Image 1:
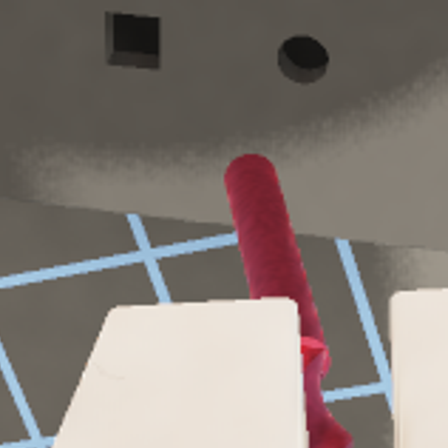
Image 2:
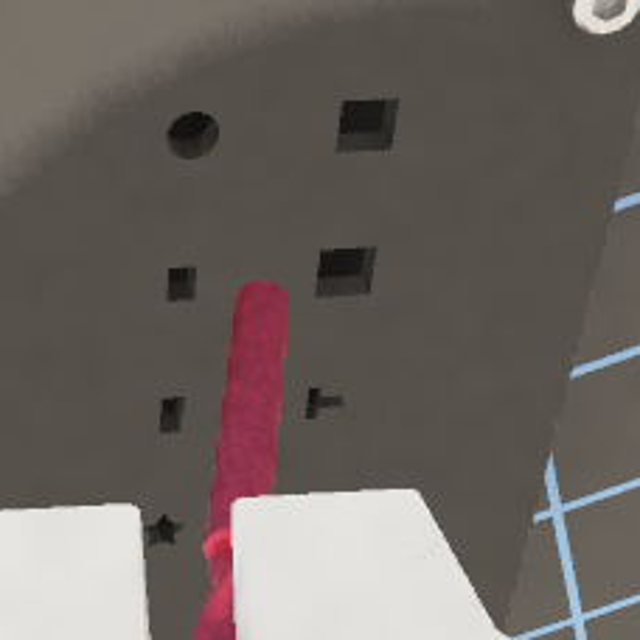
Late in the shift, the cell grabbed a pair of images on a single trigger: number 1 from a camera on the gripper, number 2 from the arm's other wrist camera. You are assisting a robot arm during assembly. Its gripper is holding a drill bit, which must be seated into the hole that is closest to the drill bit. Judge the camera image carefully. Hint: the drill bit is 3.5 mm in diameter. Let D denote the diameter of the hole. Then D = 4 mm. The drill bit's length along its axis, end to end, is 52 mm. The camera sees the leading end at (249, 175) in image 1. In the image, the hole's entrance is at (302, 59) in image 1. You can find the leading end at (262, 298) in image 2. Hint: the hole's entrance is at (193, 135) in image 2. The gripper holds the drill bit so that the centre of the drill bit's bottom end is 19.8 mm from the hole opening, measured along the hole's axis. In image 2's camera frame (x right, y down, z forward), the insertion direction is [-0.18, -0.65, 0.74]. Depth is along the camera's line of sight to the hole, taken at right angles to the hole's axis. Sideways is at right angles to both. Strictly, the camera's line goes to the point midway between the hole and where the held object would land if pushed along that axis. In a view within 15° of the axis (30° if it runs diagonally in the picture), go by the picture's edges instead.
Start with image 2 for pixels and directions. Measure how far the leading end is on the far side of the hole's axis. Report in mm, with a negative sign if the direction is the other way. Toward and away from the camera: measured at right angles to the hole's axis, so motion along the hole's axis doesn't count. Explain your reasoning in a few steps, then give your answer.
Image 2: leading end at (262, 298), hole at (193, 135)
Image 1: leading end at (249, 175), hole at (302, 59)
Let g be the gap along the axis, d the offset away from image 2's camera, and s the offset to the right in image 2
s ≈ 0.2 mm
In image 2 it looks 11.4 mm out along the axis: 0.55 g + 0.84 d = 11.4
In image 1 it looks 8.3 mm out along the axis: 0.43 g - 0.7 d + 0.57 s = 8.3
Solving: g = 19.9 mm, d = 0.5 mm
Answer: 0.5
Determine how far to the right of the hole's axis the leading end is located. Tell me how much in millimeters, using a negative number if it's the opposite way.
0.2
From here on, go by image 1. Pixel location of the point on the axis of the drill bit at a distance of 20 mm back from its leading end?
(291, 333)
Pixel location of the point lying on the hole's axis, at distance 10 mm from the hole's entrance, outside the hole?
(280, 117)
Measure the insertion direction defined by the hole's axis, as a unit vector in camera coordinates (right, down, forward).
[0.16, -0.50, 0.85]
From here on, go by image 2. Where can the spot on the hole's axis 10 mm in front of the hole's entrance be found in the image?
(223, 210)
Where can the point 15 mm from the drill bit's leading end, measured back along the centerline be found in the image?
(245, 452)
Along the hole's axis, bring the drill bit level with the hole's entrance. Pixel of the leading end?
(198, 141)
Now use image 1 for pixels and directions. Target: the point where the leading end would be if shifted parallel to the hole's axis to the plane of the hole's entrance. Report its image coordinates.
(297, 53)
